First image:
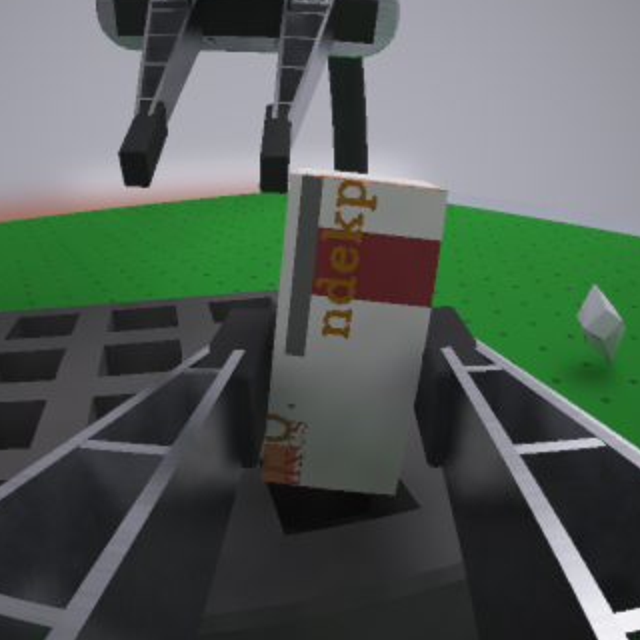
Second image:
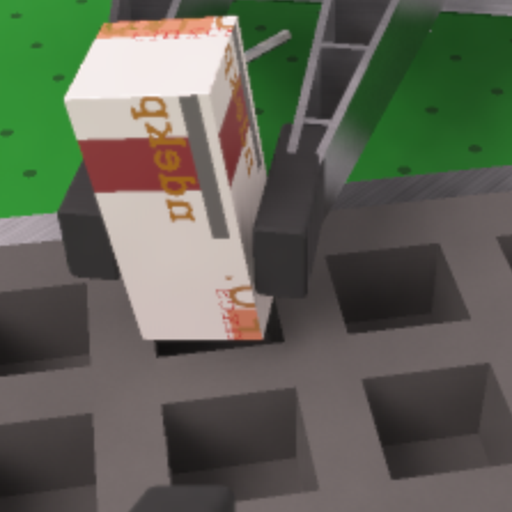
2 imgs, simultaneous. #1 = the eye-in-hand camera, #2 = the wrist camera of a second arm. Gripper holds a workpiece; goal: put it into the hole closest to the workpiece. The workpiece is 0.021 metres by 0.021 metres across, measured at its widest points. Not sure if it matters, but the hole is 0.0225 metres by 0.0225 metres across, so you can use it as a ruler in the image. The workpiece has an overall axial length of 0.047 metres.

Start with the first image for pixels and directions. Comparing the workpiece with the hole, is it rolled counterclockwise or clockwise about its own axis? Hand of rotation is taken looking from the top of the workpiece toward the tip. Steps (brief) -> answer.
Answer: Across its tip, its midline runs from [269, 448] to [390, 461]
Matched to the hole, that would run from [269, 458] to [385, 451]
So it's rolled about 18° clockwise
So: Clockwise
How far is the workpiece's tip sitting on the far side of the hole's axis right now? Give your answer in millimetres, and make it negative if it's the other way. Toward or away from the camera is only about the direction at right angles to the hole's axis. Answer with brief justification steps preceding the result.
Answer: The first image: tip at [329, 455], hole at [334, 483]
The second image: tip at [214, 298], hole at [213, 307]
Let g be the gap along the axis, d the offset away from the first image's camera, and s the offset to the right in the first image
s ≈ -0.9 mm
In the first image it looks 4.9 mm out along the axis: 0.81 g + 0.59 d = 4.9
In the second image it looks 1.7 mm out along the axis: 0.76 g - 0.64 d + 0.16 s = 1.7
Solving: g = 4.4 mm, d = 2.3 mm
So: 2.3
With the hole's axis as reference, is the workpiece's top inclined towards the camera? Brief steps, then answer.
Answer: If it were straight, the workpiece would be seen about 57° from end-on
It's seen about 59° from end-on
Its top leans 59 - 57 = 2° away from the camera, so its tip points towards the camera
So: No
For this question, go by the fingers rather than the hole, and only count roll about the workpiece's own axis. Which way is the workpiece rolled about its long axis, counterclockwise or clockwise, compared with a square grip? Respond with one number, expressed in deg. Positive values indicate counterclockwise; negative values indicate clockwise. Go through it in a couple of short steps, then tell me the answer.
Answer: Across its tip, its midline runs from [269, 448] to [390, 461]
Square in the fingers, that would run from [269, 448] to [390, 461]
So it's rolled about 0°
So: 0
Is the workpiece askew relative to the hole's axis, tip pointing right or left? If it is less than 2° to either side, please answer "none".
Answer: Left
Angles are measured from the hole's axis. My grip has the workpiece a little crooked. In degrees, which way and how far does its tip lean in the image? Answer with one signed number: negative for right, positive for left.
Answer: 7°
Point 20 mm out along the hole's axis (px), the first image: [335, 380]
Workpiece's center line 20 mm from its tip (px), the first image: [345, 348]
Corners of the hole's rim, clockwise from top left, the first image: [258, 459], [373, 441], [421, 508], [284, 535]
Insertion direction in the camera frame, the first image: [0.03, 0.97, 0.23]
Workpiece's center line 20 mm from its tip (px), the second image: [191, 207]
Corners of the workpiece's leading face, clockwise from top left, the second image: [170, 259], [282, 259], [262, 340], [143, 339]
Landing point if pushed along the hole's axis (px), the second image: [216, 316]
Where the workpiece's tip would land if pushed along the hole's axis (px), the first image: [329, 475]
